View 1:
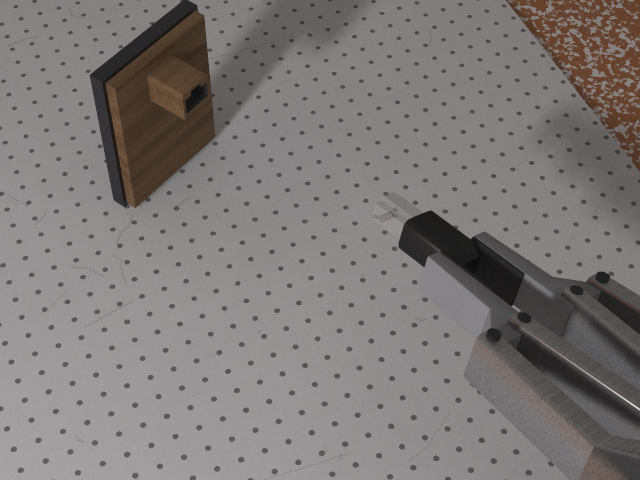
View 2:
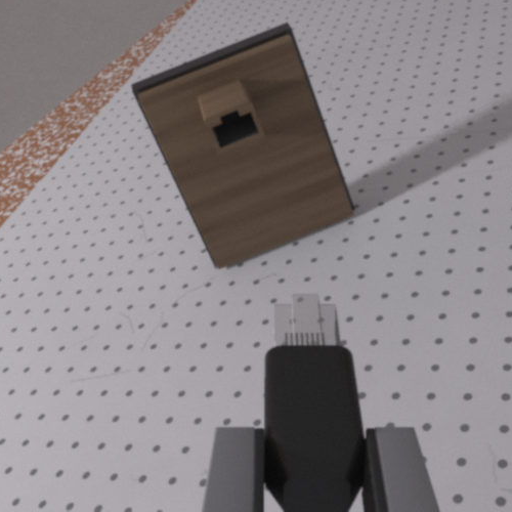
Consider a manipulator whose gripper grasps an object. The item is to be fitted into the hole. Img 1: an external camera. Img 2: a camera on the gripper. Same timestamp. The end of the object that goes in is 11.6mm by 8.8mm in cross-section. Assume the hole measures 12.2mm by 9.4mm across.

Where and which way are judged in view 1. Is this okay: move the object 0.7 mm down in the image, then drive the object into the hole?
Not yet. Swing the object's tail end 6° up in the image and 9° away from the camera, pivoting on its tip. Turn it 19° counterclockwise, as seen from its tail end. Then make that move, and guide it straight in.

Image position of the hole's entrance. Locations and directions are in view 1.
(196, 98)

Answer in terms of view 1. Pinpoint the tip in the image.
(384, 205)

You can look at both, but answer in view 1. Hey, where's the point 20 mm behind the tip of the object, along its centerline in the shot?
(424, 236)

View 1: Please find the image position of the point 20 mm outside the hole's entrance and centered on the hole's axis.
(237, 121)

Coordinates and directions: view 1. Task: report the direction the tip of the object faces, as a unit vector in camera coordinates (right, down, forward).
[-0.67, -0.54, 0.51]

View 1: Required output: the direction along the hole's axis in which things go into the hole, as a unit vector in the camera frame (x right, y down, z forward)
[-0.79, -0.48, 0.38]

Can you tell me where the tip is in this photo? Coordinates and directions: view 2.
(304, 317)

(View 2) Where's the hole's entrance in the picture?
(235, 130)

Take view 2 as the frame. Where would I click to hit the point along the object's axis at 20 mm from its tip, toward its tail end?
(309, 393)

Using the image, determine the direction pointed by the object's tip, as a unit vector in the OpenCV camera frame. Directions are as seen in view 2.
[0.00, -0.40, 0.91]

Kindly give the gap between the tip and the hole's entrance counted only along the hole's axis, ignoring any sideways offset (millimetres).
86.8

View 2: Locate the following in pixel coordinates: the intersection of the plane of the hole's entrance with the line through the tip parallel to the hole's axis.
(237, 128)

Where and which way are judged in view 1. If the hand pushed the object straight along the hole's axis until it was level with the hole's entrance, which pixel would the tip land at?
(198, 96)
